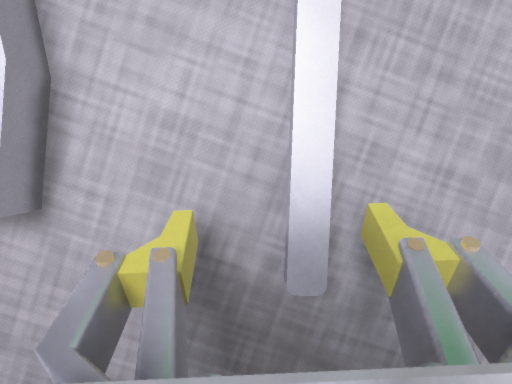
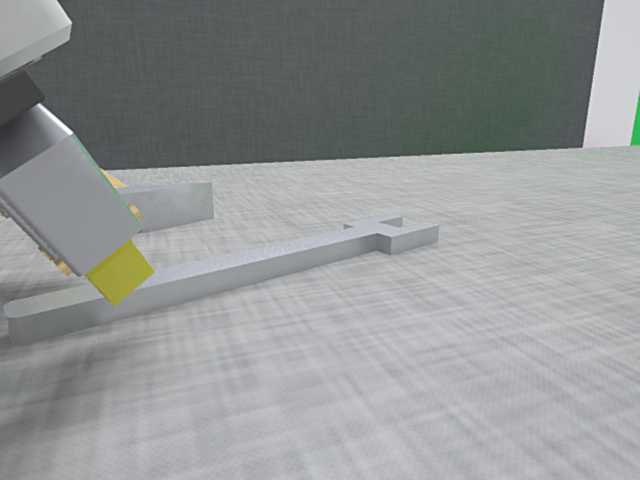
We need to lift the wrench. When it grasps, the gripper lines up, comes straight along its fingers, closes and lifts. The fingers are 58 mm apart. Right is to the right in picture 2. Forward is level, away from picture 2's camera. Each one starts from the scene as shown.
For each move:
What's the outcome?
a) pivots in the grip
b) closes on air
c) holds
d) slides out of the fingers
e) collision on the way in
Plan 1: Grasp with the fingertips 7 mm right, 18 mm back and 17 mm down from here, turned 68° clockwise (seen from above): e
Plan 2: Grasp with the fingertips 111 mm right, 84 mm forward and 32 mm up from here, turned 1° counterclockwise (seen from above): b
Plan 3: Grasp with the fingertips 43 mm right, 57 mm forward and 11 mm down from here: e
